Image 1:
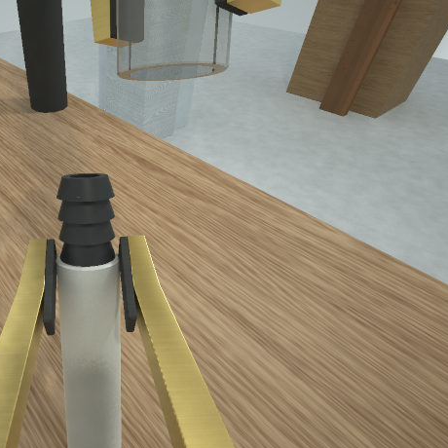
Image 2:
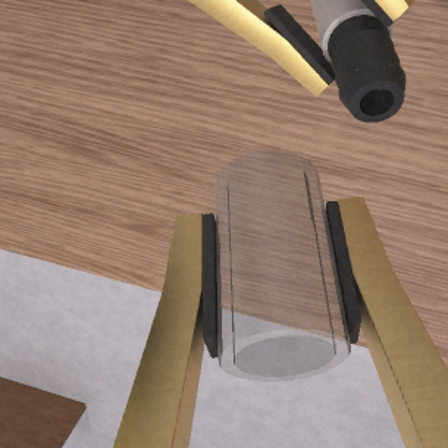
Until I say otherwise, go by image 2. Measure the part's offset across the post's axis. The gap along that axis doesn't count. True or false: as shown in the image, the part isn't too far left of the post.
False
